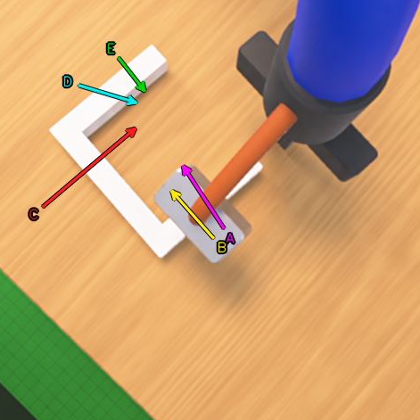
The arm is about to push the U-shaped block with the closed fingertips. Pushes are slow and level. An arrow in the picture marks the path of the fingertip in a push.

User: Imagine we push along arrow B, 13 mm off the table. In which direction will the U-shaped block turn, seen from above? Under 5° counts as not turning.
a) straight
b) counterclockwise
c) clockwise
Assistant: a
